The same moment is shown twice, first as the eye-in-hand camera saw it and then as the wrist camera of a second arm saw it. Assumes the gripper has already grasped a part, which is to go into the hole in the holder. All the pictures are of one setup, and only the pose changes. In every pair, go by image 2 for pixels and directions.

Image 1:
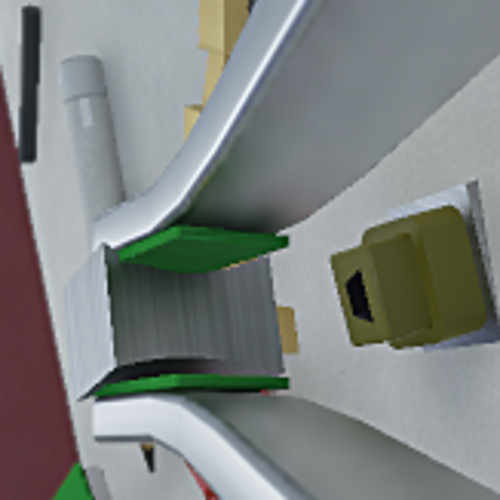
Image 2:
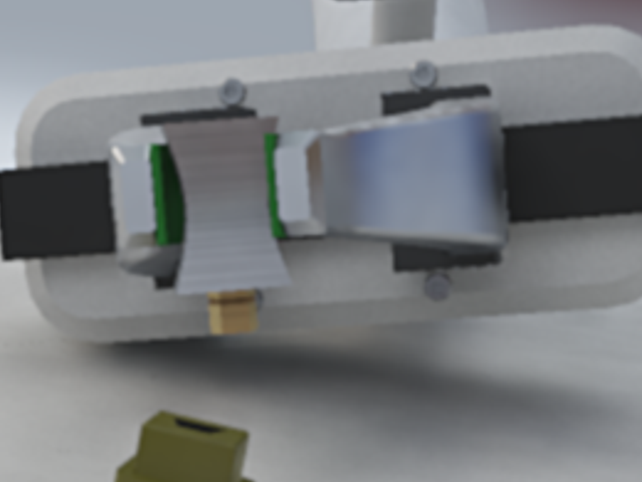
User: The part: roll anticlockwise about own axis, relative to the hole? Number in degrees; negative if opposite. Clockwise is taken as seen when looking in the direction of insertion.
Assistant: 14.6
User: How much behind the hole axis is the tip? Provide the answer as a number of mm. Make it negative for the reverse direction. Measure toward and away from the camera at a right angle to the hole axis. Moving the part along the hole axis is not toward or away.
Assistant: 2.6
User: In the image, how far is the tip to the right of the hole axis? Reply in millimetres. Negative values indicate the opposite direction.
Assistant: 2.4
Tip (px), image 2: (235, 332)

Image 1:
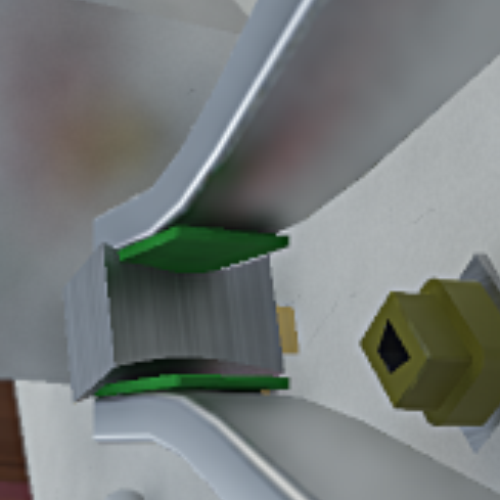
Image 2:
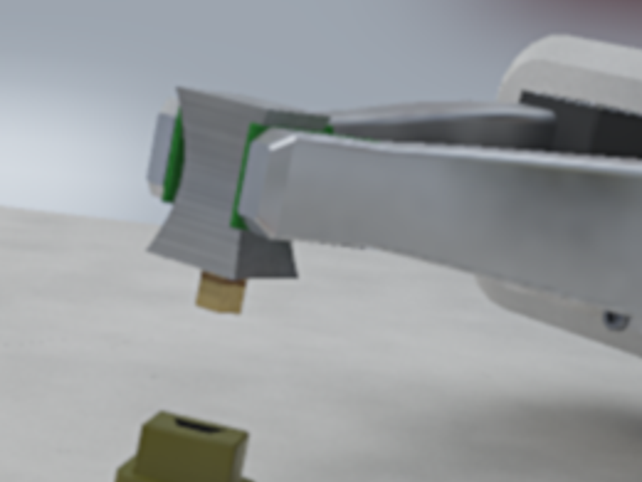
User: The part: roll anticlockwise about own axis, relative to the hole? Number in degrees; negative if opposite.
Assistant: -26.2
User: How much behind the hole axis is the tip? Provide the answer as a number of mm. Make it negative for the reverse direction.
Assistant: 1.0
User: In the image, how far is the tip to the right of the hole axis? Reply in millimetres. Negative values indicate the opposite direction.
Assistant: -0.8
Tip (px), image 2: (214, 309)

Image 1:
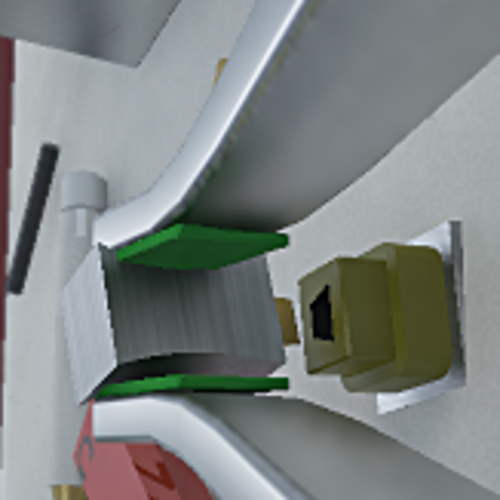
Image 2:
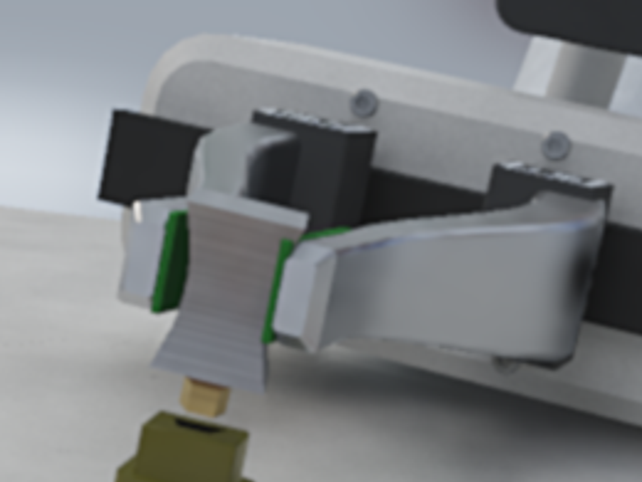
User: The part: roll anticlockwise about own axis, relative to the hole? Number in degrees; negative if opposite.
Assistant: 8.0
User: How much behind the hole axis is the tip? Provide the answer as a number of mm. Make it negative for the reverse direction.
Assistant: -3.0
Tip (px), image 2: (200, 412)

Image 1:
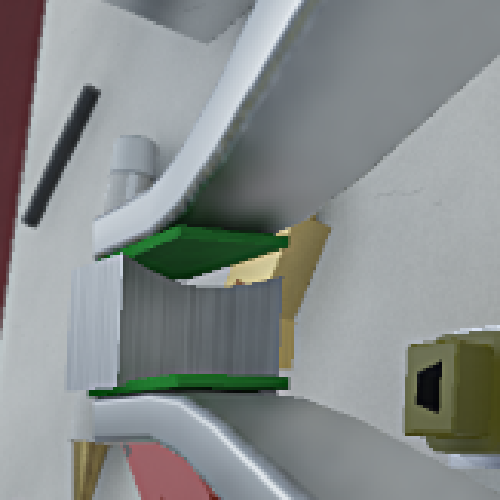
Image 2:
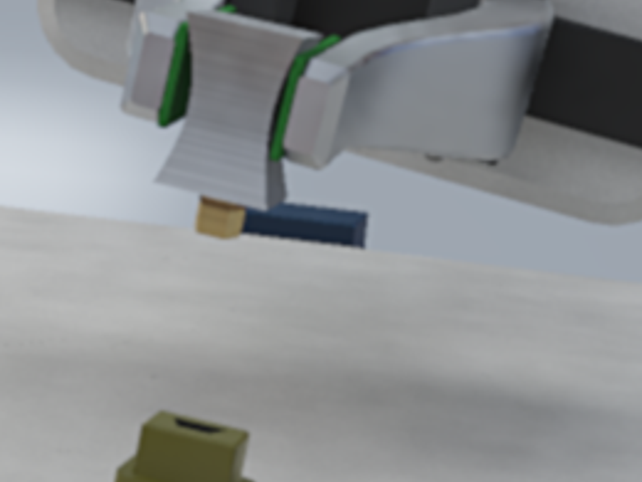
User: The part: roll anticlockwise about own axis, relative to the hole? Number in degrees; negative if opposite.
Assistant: -0.8
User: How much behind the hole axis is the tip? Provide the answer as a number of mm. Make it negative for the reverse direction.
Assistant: 0.7
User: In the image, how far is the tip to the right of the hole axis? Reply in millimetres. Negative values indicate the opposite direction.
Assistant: -2.7
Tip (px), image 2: (212, 234)

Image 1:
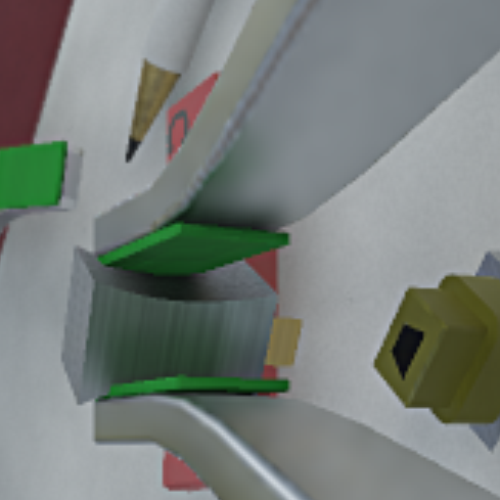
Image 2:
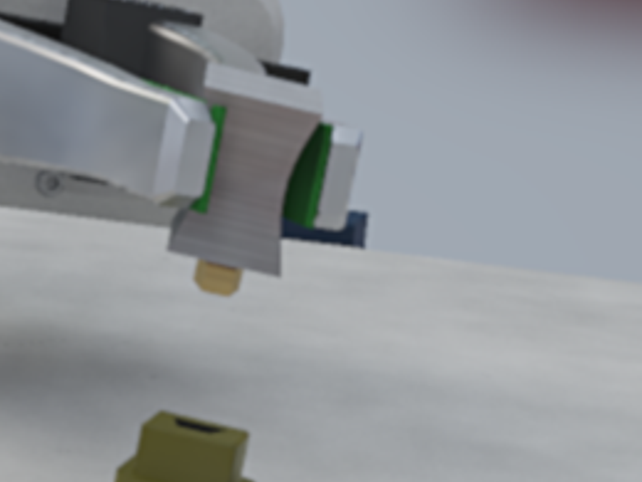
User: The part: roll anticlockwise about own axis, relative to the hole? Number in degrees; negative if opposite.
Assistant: 12.6
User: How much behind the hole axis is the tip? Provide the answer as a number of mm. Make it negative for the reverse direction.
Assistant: 1.2
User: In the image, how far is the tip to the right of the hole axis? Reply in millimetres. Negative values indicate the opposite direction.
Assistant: -1.1
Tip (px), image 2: (215, 290)

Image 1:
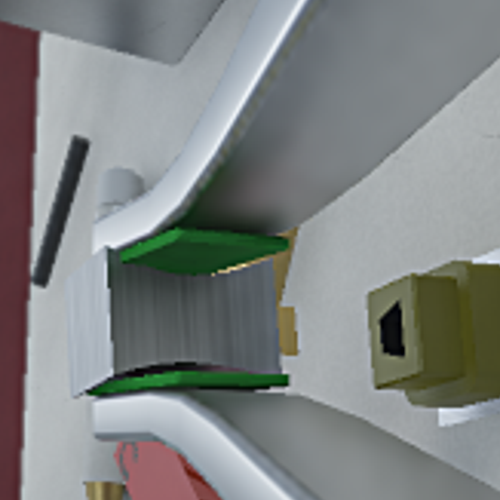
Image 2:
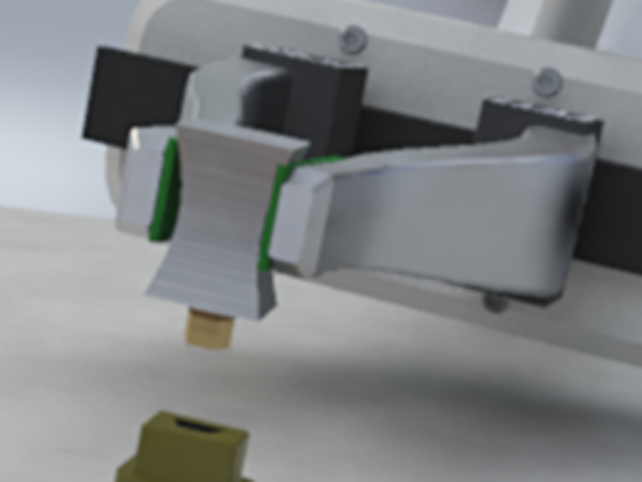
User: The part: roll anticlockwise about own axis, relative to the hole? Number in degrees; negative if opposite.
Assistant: 0.8
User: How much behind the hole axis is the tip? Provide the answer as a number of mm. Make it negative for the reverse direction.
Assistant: -4.8
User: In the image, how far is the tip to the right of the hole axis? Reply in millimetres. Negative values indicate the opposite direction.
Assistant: -1.2
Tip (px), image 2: (203, 345)
